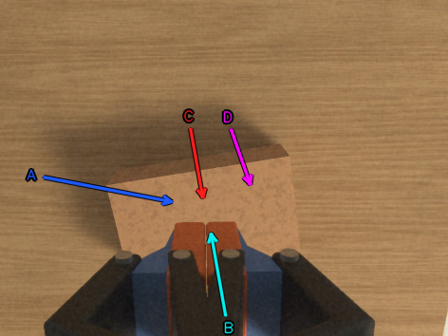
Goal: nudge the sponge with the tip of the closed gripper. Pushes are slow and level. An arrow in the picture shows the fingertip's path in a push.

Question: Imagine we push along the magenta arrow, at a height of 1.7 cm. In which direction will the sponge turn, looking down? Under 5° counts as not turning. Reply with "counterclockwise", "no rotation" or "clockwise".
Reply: clockwise
